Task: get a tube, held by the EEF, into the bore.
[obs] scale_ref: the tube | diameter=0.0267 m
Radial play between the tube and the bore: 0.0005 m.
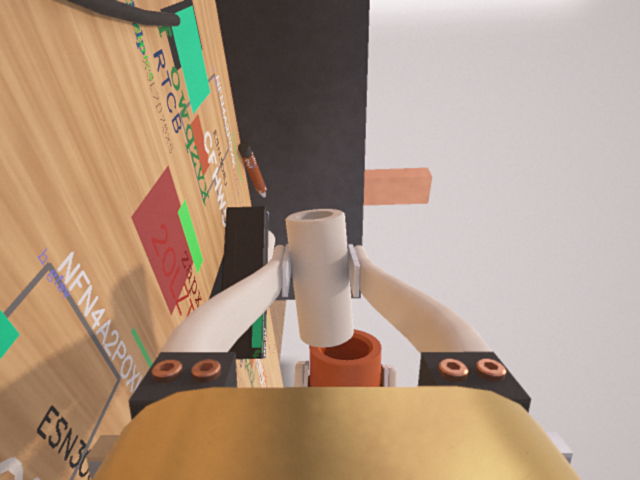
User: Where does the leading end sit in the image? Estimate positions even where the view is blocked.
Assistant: [326, 332]
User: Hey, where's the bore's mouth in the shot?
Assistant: [345, 345]
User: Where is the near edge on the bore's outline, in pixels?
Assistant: [345, 358]
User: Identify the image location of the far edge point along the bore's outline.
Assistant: [344, 333]
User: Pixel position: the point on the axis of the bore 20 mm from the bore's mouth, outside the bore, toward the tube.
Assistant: [345, 312]
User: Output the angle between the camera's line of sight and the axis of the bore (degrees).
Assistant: 61°
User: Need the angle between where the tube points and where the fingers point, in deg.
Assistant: 91°
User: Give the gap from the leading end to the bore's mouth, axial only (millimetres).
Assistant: 21.5 mm
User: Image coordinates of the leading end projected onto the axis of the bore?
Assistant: [345, 310]
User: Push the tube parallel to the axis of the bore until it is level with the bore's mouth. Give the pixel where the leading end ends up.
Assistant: [326, 371]
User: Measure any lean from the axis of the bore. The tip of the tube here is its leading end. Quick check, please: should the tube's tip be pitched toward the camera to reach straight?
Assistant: Yes
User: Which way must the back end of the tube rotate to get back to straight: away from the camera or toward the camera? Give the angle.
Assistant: Away from the camera, 2°
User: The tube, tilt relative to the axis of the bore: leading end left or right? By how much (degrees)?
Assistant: right, 5°
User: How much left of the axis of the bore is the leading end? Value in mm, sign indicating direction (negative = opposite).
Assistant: 10.0
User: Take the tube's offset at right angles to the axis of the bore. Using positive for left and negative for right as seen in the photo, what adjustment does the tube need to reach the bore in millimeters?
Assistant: -10.0 mm
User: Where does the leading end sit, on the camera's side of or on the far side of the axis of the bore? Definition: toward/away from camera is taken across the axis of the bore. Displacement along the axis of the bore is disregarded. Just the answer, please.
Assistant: camera's side
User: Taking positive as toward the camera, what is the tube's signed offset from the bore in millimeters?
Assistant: +26.3 mm
